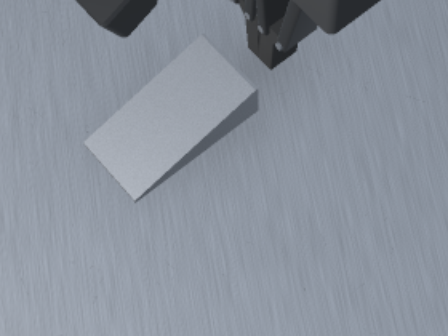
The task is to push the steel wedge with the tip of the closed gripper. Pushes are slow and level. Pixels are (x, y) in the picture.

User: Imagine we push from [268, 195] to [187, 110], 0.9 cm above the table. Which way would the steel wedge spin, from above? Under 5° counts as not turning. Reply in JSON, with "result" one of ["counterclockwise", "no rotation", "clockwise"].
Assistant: {"result": "no rotation"}
